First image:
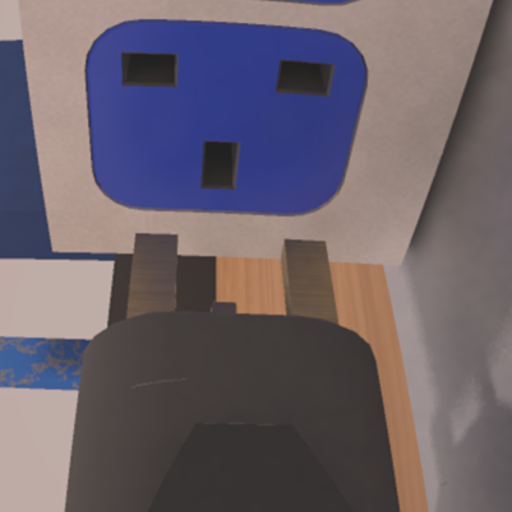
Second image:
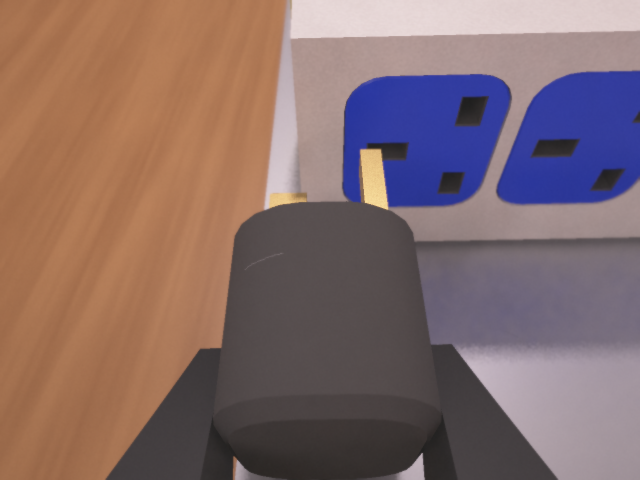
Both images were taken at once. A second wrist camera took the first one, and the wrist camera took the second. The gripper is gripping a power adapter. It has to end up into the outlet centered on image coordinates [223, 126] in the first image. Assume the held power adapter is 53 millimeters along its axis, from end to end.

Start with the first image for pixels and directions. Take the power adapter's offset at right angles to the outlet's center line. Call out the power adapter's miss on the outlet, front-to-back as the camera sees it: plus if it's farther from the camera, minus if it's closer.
+22.5 mm
